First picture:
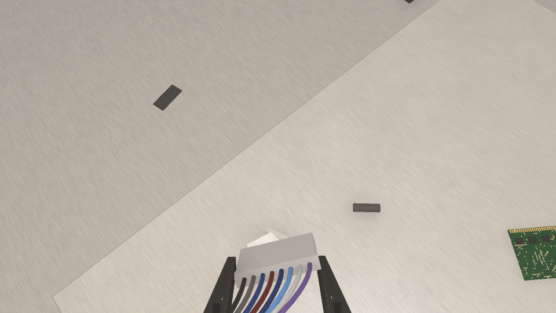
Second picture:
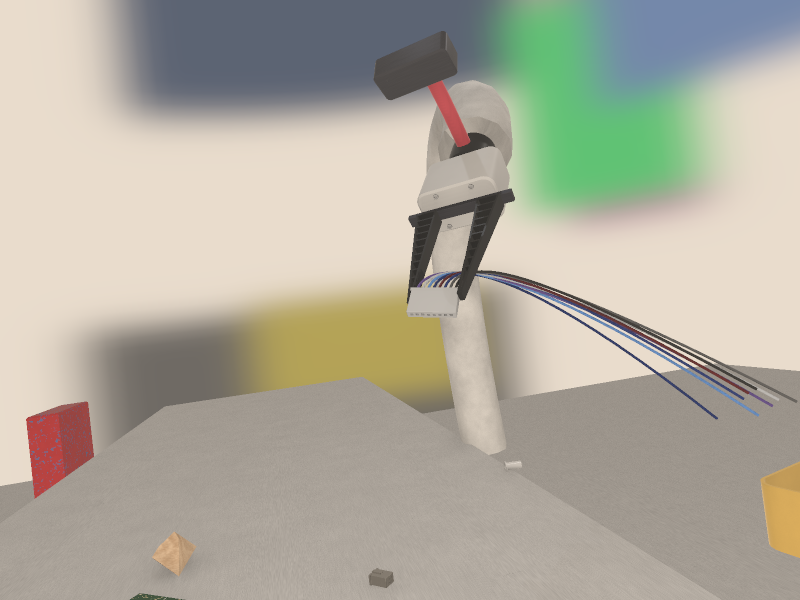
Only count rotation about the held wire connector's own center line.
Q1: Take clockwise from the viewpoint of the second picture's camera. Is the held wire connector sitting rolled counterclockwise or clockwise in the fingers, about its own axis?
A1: clockwise
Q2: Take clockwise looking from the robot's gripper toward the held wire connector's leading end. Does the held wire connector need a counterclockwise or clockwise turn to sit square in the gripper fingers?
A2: clockwise
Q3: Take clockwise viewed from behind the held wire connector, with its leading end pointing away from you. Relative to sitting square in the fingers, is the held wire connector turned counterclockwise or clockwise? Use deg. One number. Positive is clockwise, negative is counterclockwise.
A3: -14.4
